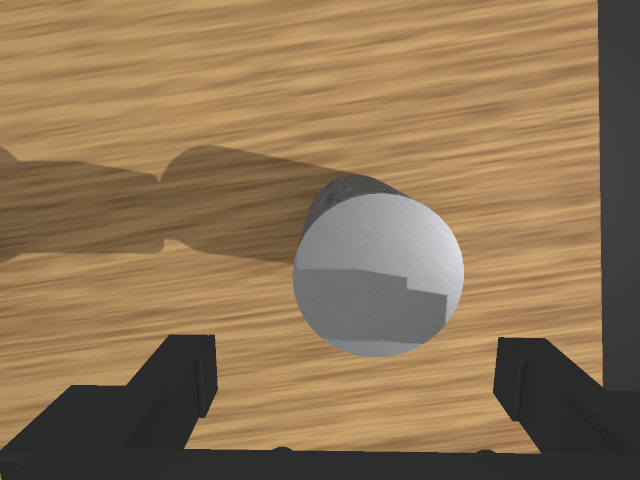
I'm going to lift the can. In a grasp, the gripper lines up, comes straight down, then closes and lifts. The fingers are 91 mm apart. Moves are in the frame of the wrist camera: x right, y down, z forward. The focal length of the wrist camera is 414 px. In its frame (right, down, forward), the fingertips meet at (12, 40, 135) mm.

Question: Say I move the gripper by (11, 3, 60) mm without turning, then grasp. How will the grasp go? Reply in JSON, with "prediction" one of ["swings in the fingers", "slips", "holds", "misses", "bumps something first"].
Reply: {"prediction": "slips"}
